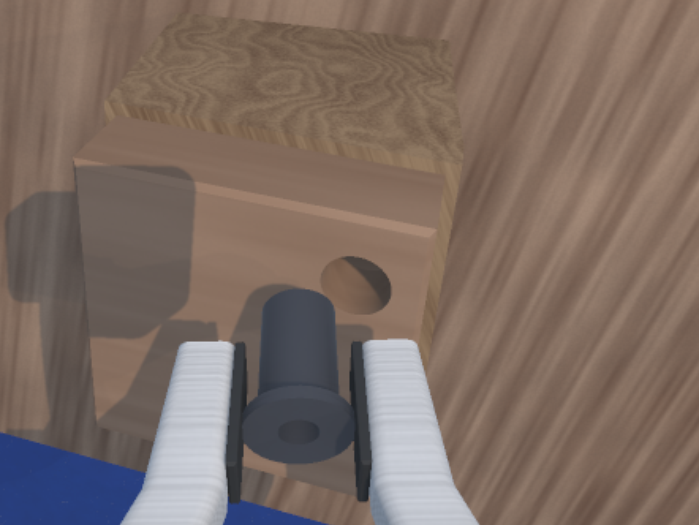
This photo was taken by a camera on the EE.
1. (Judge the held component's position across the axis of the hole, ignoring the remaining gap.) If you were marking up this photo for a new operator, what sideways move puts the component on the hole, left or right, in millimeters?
Right, 8 mm
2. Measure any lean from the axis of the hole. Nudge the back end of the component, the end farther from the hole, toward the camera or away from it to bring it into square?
Toward the camera
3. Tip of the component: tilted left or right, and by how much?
Left by 16°
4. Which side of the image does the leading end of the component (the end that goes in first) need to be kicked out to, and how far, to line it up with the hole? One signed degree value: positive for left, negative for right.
-16°
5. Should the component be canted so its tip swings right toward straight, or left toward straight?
Right
